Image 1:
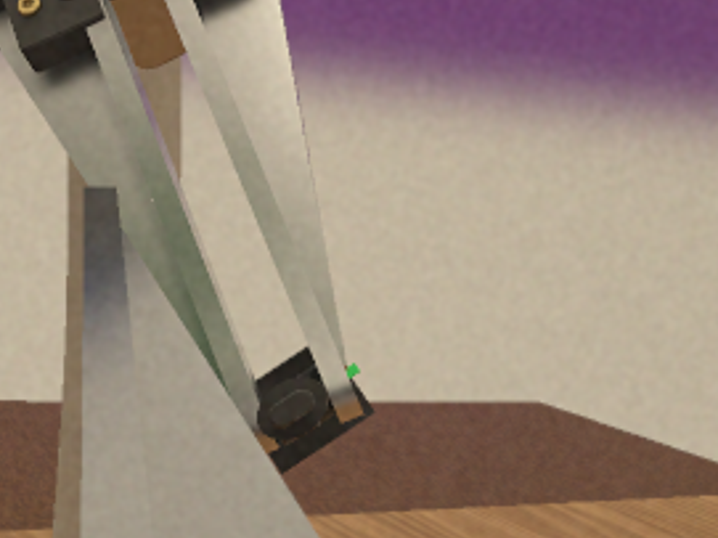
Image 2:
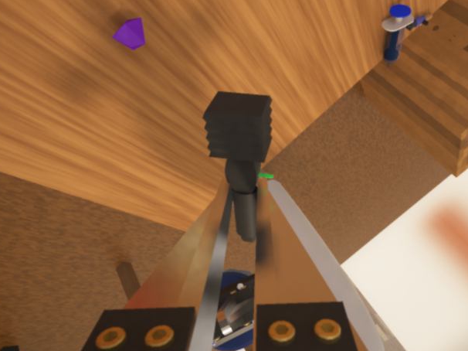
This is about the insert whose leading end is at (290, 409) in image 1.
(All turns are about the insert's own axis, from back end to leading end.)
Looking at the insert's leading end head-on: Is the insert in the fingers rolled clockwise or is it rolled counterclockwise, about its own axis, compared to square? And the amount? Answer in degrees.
Counterclockwise, 11.5°

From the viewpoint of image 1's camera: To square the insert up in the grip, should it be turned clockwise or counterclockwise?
Clockwise

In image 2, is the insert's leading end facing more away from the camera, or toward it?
Away

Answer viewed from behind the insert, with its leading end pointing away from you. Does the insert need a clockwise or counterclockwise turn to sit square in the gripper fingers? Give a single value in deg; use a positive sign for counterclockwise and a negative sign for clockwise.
11.5

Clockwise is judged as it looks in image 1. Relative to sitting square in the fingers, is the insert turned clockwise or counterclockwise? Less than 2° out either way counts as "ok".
Counterclockwise
